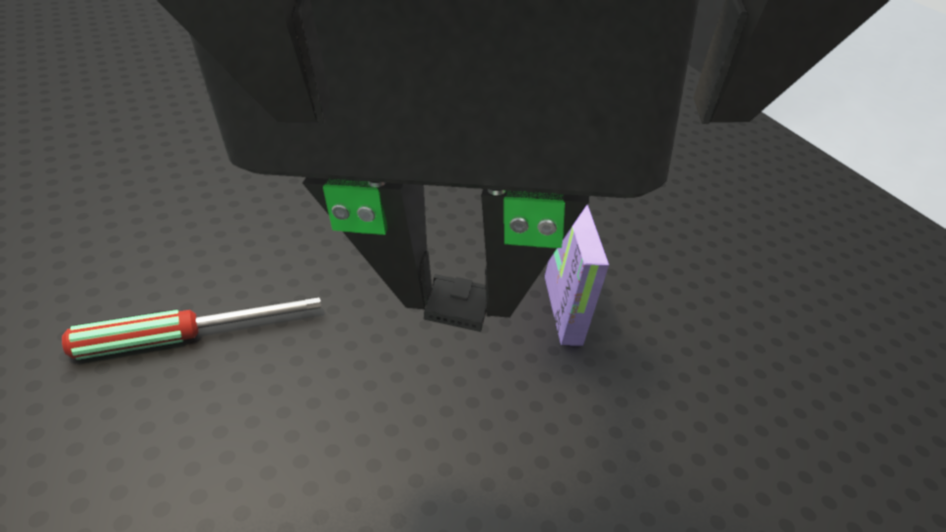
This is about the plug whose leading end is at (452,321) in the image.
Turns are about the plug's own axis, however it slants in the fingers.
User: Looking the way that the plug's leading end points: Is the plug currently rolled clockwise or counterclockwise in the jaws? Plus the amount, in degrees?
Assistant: 9 degrees counterclockwise
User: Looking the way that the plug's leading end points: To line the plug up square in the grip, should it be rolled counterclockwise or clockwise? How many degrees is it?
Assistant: 9 degrees clockwise
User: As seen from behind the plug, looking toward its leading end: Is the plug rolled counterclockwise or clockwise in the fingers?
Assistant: Counterclockwise
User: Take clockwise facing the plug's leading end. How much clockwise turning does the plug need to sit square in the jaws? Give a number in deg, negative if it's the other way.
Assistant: -9
